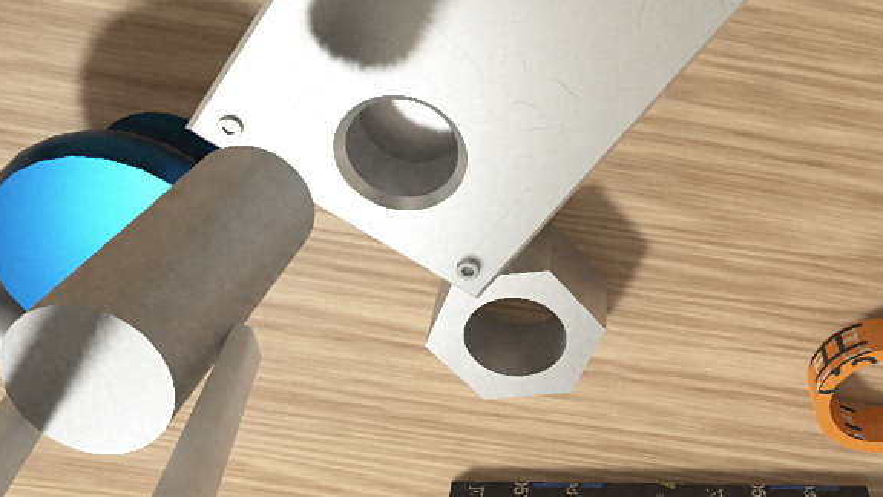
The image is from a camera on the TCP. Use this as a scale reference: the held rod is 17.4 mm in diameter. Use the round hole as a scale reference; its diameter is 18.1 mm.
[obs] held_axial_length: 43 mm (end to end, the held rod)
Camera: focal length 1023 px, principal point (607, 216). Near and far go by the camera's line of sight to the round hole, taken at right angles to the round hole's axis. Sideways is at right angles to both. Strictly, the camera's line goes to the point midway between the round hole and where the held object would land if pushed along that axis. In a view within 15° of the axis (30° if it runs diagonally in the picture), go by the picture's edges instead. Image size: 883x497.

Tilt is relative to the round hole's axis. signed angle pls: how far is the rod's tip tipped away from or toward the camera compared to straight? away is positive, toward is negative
+7°
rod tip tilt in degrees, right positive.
7
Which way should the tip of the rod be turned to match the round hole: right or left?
Left
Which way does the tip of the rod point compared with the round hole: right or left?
Right
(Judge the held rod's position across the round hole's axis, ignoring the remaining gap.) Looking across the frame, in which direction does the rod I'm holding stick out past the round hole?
To the left.
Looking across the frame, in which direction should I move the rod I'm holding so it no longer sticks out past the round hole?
To the right.
